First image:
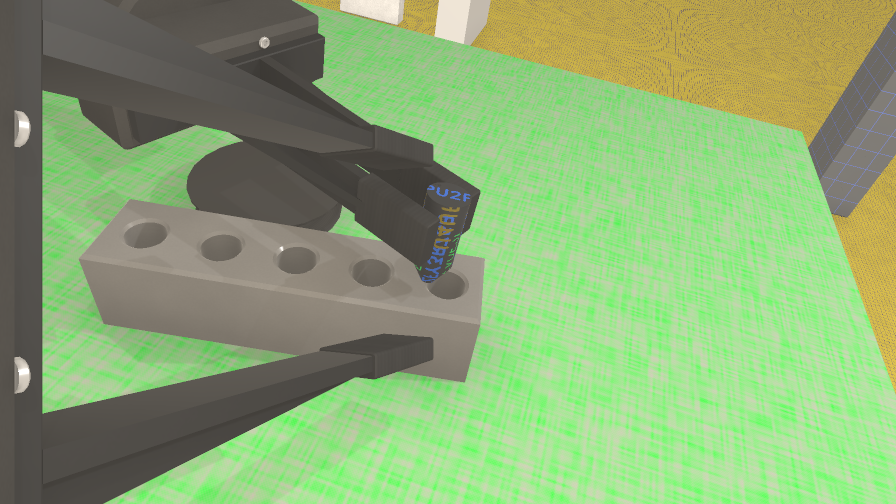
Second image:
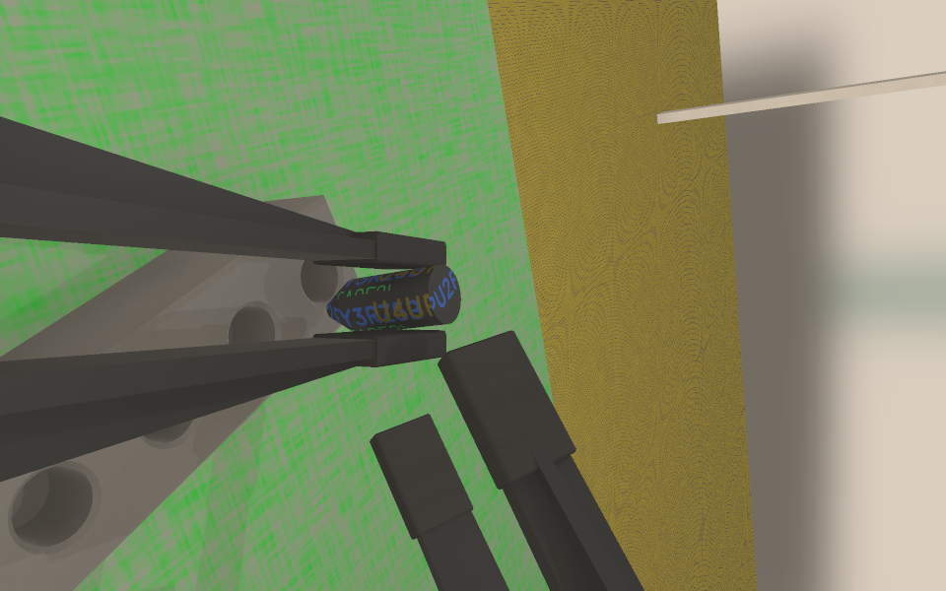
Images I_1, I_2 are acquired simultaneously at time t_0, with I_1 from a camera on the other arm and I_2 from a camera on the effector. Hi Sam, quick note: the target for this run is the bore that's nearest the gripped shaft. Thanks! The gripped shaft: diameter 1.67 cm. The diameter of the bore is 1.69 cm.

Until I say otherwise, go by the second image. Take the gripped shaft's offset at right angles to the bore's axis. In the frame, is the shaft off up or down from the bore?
down
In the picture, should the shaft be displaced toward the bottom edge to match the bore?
No
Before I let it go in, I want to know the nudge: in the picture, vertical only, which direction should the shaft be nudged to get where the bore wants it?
Up
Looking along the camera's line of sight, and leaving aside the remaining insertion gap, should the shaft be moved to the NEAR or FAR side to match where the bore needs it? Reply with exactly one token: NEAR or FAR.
FAR
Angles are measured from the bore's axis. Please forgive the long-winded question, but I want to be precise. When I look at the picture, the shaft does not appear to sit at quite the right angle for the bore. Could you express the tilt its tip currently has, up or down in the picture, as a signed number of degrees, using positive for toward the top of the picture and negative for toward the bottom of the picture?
-6°
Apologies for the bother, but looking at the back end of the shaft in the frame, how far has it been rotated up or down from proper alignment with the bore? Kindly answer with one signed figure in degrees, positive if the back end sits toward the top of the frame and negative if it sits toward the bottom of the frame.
+6°
